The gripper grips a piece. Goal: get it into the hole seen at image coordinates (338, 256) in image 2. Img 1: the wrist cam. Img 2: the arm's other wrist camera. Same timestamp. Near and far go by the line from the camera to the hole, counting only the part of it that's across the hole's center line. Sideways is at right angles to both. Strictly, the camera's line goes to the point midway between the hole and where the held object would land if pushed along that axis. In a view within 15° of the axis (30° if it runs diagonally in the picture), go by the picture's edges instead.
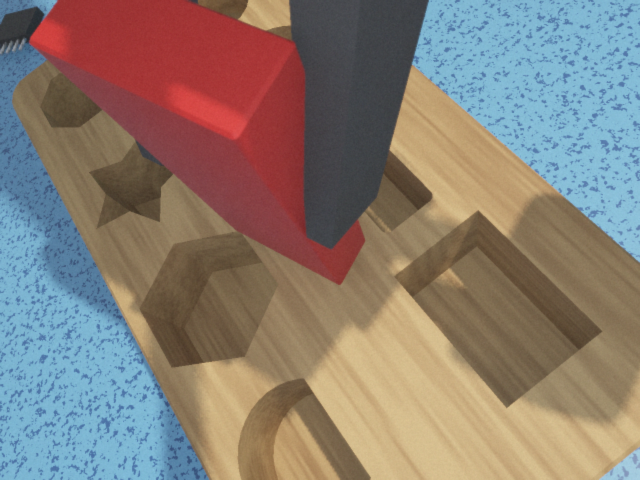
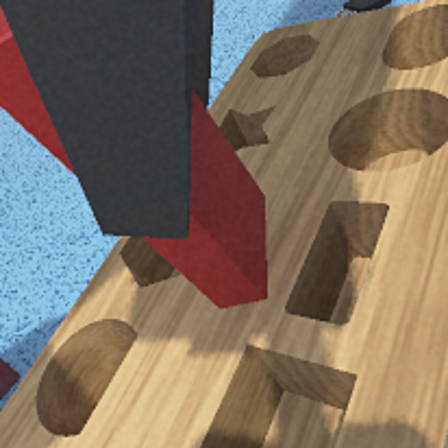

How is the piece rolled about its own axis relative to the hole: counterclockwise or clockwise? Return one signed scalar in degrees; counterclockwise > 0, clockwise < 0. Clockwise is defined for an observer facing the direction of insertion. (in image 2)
23
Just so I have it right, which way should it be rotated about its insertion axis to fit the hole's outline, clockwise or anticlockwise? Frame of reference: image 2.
Clockwise
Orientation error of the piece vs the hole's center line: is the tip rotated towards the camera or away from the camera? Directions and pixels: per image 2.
away
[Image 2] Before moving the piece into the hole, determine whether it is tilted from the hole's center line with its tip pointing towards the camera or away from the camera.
away
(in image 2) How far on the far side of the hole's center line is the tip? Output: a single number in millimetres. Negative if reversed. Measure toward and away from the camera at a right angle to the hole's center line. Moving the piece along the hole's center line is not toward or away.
17
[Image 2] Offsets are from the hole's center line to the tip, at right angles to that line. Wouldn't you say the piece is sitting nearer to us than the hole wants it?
No
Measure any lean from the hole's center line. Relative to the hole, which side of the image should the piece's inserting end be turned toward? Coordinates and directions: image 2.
Left
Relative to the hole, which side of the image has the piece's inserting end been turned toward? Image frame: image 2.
Right
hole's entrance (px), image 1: (368, 170)
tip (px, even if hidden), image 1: (298, 234)
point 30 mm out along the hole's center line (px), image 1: (348, 113)
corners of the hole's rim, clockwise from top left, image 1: (308, 147), (353, 112), (435, 196), (385, 235)
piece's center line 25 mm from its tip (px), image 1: (276, 205)
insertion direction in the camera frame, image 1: [0.25, 0.36, 0.90]
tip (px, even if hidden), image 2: (244, 249)
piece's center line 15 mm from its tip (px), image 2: (220, 222)
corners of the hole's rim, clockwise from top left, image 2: (331, 200), (391, 203), (348, 326), (282, 312)
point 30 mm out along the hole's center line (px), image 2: (304, 178)
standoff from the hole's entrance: 2 mm
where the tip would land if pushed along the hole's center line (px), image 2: (246, 254)
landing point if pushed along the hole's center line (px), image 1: (300, 237)
